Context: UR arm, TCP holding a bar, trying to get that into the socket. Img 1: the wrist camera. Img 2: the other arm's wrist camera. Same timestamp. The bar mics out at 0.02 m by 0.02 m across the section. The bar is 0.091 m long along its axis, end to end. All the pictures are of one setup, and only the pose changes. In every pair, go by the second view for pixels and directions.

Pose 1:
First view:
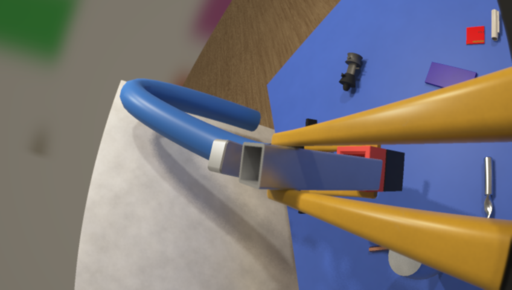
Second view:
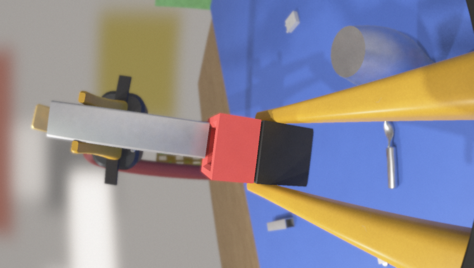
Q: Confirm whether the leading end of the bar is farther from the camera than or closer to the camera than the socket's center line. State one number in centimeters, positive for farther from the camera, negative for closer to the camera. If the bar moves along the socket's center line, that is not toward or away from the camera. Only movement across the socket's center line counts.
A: 1.6
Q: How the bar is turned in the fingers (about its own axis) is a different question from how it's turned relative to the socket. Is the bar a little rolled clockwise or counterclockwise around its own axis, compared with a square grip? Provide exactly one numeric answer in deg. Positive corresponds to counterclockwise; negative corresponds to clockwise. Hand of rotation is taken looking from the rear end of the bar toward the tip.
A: -4
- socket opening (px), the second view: [209, 145]

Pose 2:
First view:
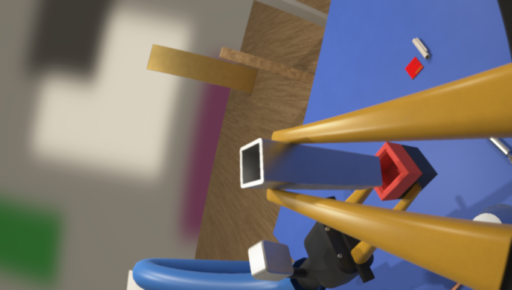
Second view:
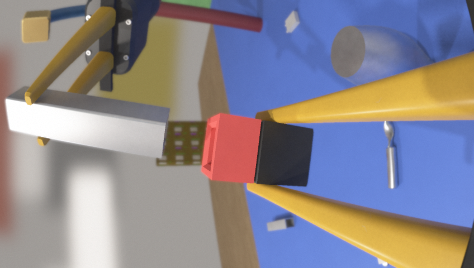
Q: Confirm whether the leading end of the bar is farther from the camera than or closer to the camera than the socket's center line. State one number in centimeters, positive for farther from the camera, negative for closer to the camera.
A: 0.1
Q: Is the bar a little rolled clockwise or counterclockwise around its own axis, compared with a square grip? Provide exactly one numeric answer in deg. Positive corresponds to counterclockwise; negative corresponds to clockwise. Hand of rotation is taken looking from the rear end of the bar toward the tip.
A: 14
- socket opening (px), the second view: [209, 145]
